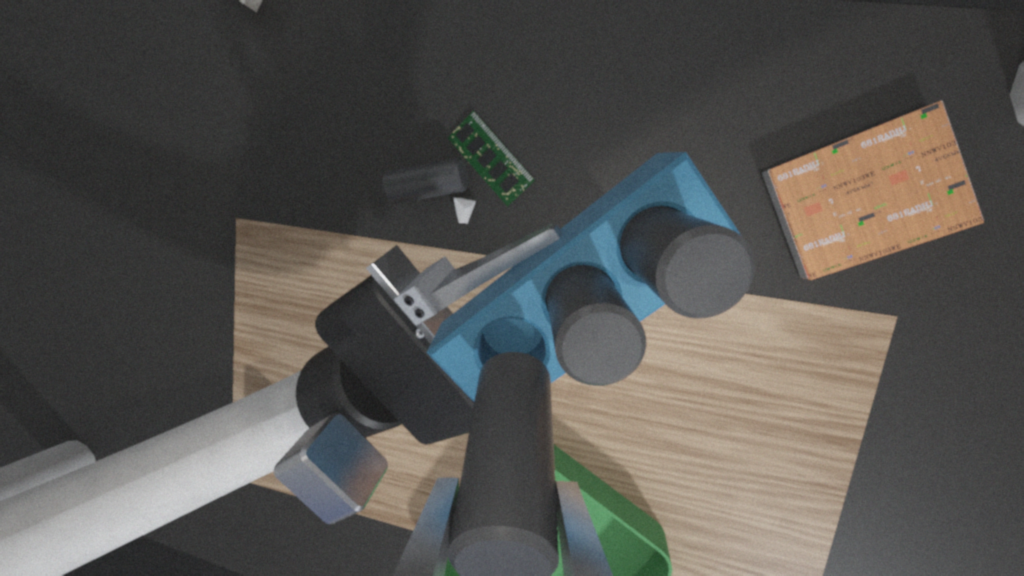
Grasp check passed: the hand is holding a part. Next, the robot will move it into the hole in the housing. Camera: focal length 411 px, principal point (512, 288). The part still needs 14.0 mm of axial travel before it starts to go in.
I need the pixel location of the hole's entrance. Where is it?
(511, 352)

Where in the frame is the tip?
(514, 376)

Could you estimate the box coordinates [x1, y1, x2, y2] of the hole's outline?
[477, 320, 546, 382]

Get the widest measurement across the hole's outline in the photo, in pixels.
69

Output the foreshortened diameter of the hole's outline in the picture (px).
62

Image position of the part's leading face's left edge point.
(484, 374)

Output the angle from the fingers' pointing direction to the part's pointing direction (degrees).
21

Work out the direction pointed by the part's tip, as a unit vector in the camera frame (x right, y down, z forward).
[0.05, -0.49, 0.87]

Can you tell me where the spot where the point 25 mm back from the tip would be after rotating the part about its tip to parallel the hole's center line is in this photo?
(513, 416)

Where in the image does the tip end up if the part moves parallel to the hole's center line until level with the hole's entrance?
(515, 359)

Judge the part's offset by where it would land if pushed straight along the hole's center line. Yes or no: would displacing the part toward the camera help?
Yes

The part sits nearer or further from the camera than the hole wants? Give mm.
Further, 3.3 mm.

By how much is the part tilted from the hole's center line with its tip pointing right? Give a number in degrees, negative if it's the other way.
1

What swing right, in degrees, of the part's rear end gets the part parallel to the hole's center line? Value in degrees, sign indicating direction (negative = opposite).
1

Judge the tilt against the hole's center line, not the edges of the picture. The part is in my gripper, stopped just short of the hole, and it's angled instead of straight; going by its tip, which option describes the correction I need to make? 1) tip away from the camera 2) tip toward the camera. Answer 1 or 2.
1

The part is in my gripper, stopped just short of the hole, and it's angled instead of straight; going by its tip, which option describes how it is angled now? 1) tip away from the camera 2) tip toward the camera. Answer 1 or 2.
2

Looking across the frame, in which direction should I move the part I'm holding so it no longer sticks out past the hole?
To the left.

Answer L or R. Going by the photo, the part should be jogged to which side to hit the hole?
L
